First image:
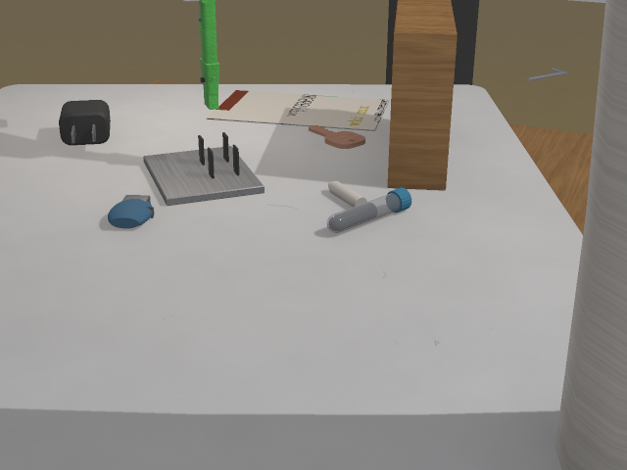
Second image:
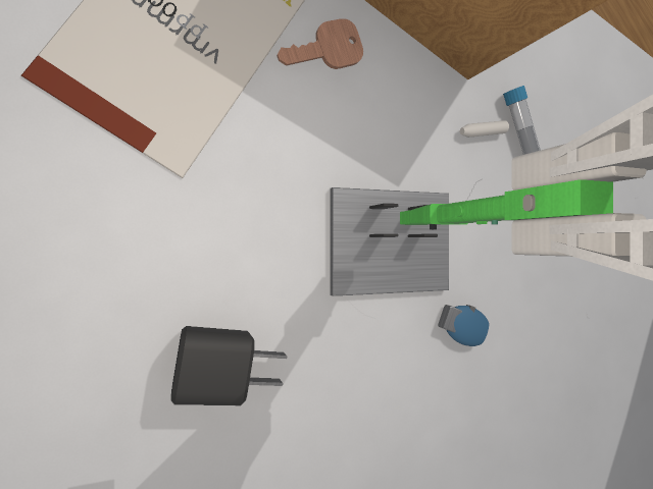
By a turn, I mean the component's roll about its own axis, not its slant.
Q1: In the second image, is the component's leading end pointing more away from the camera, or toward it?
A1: Away
